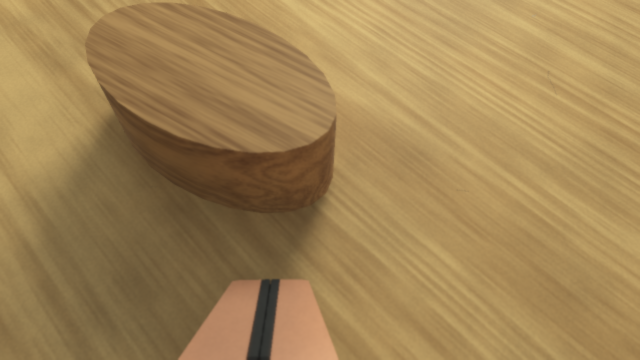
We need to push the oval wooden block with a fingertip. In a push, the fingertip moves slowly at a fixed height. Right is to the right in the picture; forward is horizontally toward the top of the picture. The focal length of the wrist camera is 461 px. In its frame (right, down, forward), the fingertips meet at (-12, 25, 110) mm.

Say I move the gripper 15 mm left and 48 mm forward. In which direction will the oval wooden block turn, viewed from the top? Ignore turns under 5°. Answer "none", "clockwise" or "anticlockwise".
anticlockwise

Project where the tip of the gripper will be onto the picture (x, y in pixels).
(230, 130)

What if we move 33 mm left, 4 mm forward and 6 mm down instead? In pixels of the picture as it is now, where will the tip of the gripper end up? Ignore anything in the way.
(145, 279)

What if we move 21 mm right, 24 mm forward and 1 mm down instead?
(354, 202)

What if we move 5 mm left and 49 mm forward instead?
(263, 127)
